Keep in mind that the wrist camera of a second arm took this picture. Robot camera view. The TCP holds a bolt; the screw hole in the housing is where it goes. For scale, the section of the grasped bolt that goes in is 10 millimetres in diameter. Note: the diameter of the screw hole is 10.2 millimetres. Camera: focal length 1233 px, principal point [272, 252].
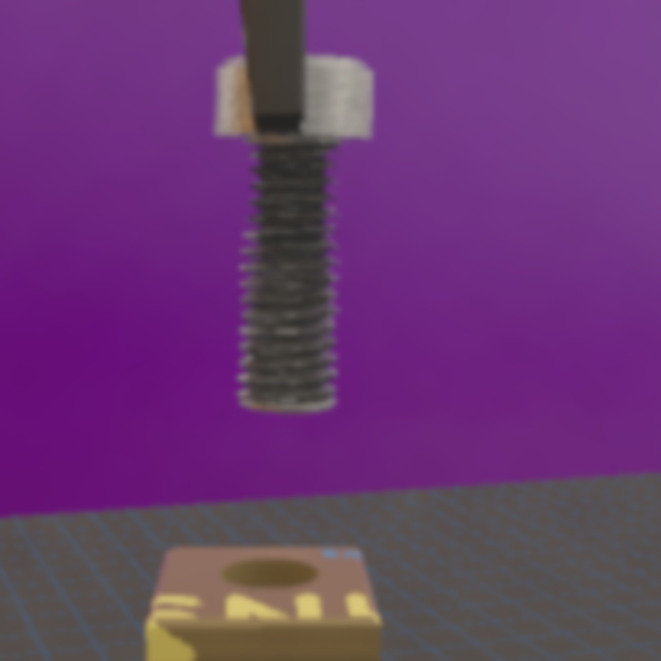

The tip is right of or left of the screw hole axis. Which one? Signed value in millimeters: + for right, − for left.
+1.8
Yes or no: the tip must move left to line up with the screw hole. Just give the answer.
Yes
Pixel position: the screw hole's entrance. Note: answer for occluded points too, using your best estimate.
[269, 573]
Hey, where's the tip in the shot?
[286, 404]
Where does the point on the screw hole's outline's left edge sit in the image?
[220, 573]
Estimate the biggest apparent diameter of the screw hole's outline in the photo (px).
99 px
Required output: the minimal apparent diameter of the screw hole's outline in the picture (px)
30 px
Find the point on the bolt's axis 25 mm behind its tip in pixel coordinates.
[292, 153]
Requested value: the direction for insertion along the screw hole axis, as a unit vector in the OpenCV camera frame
[0.00, 1.00, 0.05]
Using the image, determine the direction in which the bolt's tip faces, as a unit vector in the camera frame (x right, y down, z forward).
[-0.02, 1.00, 0.06]
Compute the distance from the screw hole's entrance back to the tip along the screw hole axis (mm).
18.1 mm
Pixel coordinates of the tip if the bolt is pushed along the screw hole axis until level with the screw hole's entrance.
[287, 582]
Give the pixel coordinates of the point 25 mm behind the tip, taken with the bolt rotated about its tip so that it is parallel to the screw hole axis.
[286, 153]
